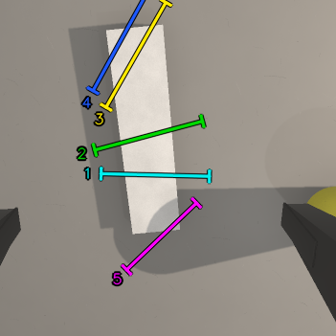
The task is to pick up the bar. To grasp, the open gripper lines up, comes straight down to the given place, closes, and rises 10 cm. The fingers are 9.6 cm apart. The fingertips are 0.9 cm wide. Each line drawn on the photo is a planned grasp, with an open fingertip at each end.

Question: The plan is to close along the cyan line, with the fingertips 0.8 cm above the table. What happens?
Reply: It's held firmly, and lifts cleanly.
